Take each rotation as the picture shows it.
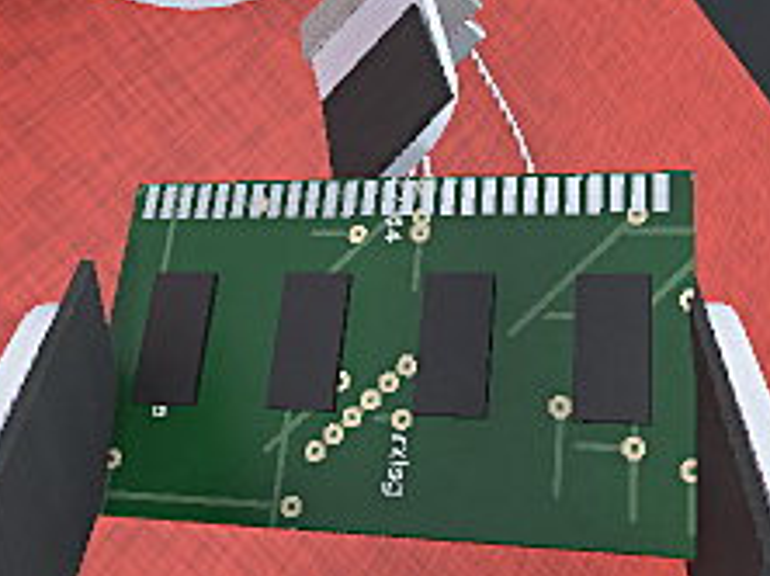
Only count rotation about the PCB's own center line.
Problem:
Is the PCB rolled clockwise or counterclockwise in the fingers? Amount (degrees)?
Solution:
16 degrees counterclockwise
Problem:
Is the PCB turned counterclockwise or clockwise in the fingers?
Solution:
counterclockwise
